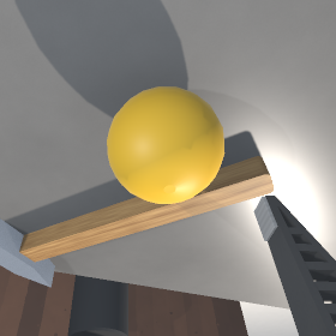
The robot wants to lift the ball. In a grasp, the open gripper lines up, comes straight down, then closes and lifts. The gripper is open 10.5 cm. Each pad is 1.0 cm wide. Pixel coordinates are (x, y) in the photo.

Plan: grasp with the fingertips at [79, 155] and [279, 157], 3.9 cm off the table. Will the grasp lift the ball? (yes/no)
yes
